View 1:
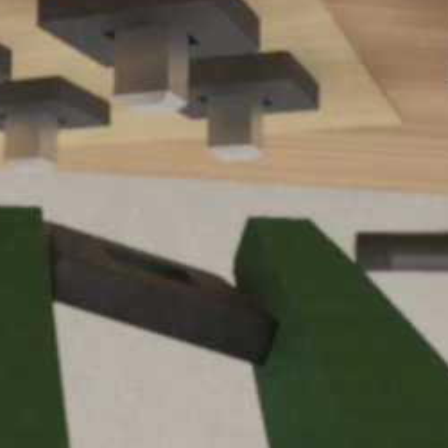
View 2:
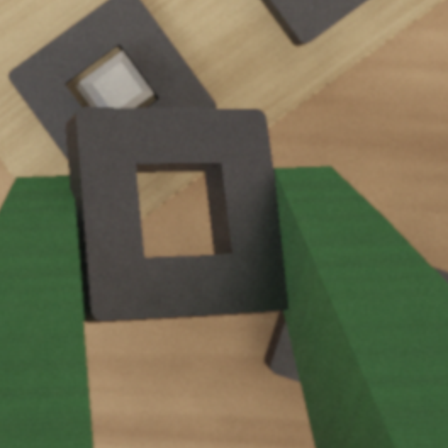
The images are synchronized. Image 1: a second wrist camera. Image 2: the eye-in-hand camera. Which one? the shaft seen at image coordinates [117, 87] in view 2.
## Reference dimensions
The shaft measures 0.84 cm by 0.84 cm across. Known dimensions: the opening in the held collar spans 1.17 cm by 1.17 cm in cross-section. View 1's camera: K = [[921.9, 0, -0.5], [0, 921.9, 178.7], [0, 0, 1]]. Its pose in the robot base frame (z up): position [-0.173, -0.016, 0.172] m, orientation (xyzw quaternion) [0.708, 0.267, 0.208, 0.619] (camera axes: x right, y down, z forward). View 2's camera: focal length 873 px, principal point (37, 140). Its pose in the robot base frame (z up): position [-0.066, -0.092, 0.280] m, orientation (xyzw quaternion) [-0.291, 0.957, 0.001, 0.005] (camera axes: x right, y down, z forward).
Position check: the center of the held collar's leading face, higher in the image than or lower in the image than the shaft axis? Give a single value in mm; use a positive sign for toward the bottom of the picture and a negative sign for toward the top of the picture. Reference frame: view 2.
18

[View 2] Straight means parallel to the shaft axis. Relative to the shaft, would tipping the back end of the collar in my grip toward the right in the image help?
No

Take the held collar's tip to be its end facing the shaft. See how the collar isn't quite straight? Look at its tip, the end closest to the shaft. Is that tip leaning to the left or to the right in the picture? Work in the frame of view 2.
Left

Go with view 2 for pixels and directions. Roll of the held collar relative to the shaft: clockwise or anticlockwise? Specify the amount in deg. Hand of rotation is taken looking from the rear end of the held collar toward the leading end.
Clockwise, 34°

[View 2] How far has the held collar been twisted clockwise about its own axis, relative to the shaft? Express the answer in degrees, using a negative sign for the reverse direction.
34

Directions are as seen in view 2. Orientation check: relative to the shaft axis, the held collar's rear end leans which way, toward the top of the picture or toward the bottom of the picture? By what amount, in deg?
Up, 15°

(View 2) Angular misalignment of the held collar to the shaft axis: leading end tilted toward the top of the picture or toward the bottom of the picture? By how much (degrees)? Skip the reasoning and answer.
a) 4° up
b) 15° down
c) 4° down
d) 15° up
b
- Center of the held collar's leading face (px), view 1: (150, 265)
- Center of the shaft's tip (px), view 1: (150, 108)
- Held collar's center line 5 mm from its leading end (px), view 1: (137, 303)
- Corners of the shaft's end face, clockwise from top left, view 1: (125, 106), (162, 103), (175, 111), (139, 114)
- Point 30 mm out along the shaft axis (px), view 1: (148, 313)
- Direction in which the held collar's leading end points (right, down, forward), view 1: [0.31, -0.95, -0.09]
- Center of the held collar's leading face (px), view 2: (168, 216)
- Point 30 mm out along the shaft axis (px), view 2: (137, 72)
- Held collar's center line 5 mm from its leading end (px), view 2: (183, 209)
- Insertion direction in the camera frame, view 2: [0.01, 0.00, 1.00]
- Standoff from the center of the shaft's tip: 24 mm
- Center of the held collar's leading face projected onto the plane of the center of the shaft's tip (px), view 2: (146, 202)
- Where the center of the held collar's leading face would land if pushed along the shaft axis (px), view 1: (152, 75)

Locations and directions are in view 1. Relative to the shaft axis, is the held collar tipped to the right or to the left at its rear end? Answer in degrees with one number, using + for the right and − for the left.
-18
